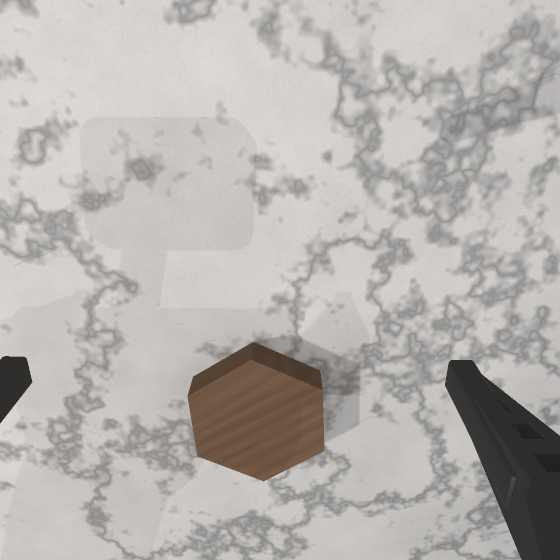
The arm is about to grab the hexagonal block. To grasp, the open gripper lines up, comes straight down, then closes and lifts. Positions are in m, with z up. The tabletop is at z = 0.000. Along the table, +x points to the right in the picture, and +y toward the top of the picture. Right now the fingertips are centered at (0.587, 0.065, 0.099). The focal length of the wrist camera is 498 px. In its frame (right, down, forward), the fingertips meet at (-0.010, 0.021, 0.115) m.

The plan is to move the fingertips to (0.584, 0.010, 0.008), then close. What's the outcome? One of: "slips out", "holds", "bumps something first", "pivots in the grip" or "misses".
slips out

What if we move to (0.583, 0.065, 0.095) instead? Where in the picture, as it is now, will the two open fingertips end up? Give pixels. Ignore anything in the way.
(21, 358) and (425, 361)
